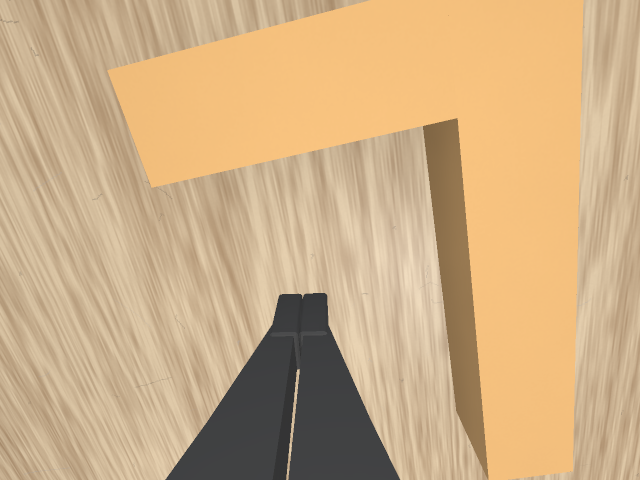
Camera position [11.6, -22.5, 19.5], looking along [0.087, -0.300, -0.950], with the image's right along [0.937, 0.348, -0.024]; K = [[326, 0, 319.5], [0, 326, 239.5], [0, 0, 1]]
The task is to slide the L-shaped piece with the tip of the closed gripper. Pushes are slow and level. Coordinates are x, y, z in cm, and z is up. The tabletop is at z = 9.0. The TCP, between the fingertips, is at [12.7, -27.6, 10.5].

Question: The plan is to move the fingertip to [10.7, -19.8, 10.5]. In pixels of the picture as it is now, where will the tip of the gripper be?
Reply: [333, 5]

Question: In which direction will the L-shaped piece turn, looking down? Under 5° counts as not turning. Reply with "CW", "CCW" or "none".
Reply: CW

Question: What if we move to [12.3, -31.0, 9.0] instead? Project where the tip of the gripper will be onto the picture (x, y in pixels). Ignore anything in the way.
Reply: [267, 360]

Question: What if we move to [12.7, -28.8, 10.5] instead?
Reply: [291, 340]

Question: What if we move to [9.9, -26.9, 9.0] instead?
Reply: [236, 242]

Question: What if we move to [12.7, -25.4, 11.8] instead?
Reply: [329, 263]

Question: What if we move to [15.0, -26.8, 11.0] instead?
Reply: [384, 319]

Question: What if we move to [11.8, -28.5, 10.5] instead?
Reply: [266, 324]
